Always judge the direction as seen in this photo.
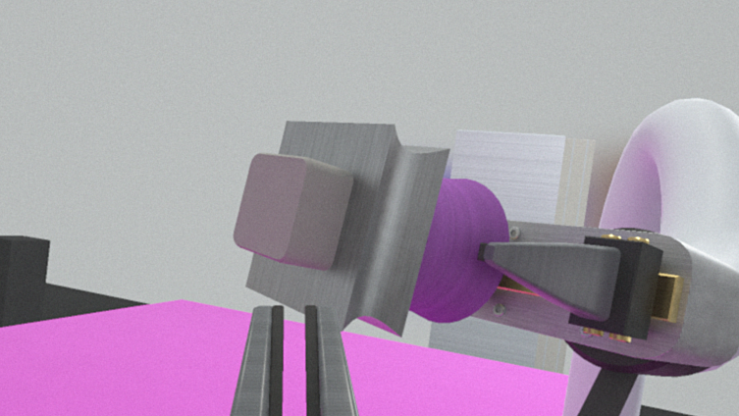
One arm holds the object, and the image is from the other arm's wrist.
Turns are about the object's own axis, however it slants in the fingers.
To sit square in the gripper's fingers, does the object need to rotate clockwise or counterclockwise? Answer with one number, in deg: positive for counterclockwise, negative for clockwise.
4.3
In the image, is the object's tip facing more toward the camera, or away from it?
toward
